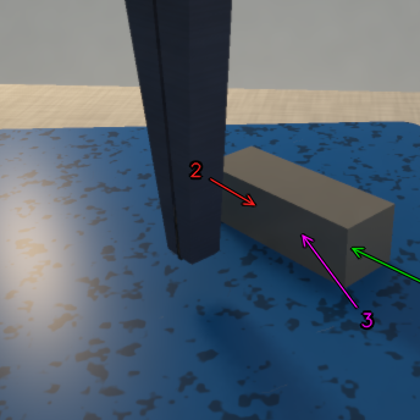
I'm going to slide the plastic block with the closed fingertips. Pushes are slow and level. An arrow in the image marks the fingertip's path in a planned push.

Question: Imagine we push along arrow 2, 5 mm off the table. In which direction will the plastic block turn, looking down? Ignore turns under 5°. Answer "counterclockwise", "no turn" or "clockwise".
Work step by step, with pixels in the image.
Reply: The push goes from (210, 179) to (254, 204).
In the image, it goes mostly right.
The center of mass is at (293, 209). Projected to the push's height, it's at (292, 227).
The push's line passes through the center of mass.
Pushing right, through the center of mass, slides it with almost no turn.
Answer: no turn
